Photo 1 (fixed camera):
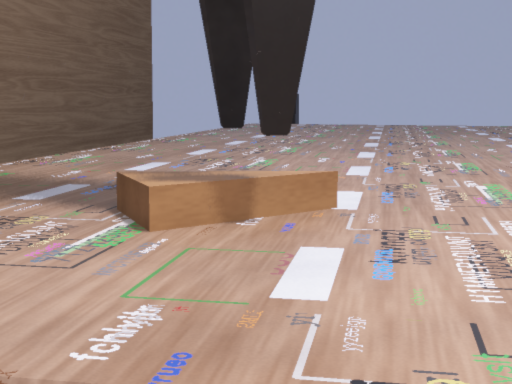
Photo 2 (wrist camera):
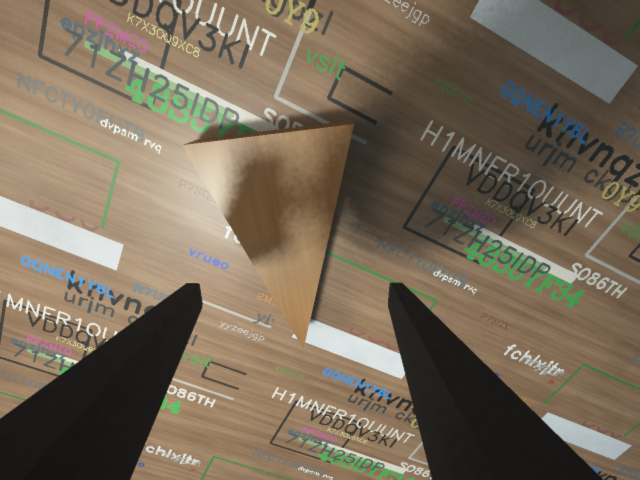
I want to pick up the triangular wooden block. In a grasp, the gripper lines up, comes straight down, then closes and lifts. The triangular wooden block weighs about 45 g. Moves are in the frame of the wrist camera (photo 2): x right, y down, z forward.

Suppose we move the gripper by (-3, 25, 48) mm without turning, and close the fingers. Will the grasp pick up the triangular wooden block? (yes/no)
yes
